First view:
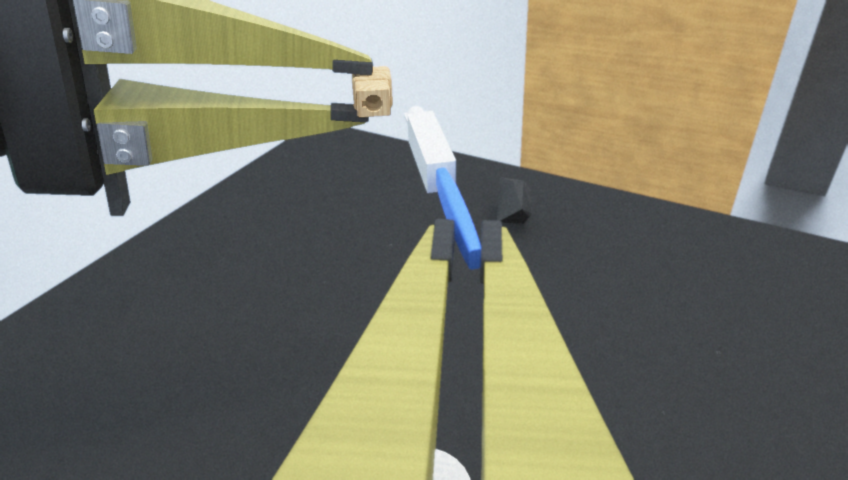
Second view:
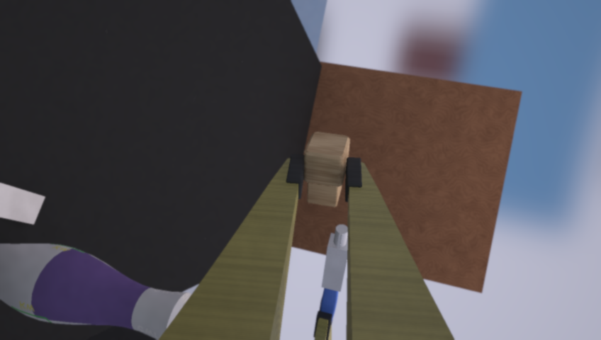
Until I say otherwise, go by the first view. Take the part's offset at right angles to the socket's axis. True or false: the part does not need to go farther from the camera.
False
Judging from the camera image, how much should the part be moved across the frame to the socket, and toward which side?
14.9 mm toward the left
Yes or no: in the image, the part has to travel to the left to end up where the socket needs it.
Yes
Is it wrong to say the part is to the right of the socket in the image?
No
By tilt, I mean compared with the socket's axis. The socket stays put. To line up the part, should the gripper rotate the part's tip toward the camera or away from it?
Rotate the tip 4° away from the camera.
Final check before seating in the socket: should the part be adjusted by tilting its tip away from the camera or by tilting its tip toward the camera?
It should be adjusted by tilting its tip 4° away from the camera.
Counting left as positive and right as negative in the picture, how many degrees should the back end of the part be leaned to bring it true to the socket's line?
5°
